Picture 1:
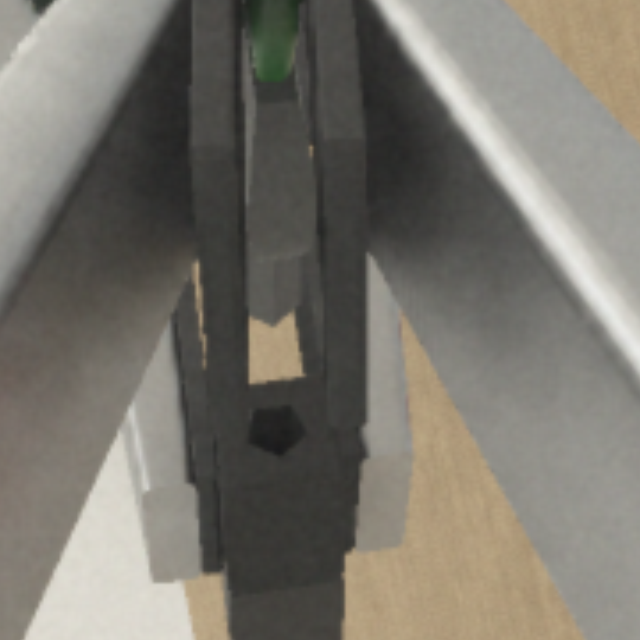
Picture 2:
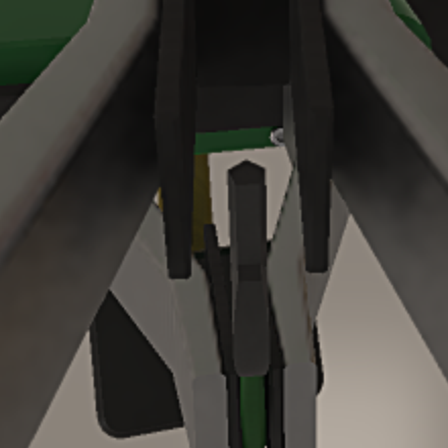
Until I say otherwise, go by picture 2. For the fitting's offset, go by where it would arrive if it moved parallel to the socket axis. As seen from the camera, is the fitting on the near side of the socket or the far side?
near

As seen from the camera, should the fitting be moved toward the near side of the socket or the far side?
far

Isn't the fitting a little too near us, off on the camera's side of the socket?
Yes

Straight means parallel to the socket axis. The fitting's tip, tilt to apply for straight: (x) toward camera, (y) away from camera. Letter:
y

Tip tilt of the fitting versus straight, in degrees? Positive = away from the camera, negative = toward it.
-7.8°

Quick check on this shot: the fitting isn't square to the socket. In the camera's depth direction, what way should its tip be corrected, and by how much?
Away from the camera, 7.8°
